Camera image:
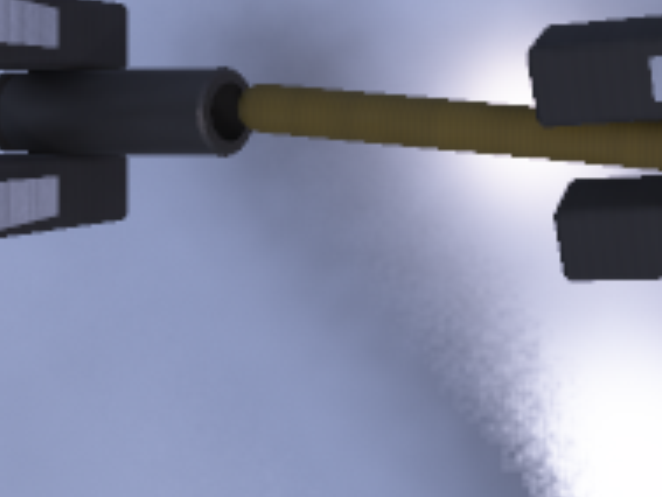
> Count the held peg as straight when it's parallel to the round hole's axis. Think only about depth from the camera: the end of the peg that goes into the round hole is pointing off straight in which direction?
Toward the camera
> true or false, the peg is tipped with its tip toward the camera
true
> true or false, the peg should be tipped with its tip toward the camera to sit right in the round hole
false
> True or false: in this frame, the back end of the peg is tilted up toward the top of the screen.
False
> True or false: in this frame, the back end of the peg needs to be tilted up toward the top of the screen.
True
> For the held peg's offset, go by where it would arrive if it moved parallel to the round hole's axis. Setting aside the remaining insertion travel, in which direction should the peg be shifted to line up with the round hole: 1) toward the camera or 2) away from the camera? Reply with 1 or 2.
1
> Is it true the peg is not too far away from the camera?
No
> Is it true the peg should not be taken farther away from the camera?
Yes
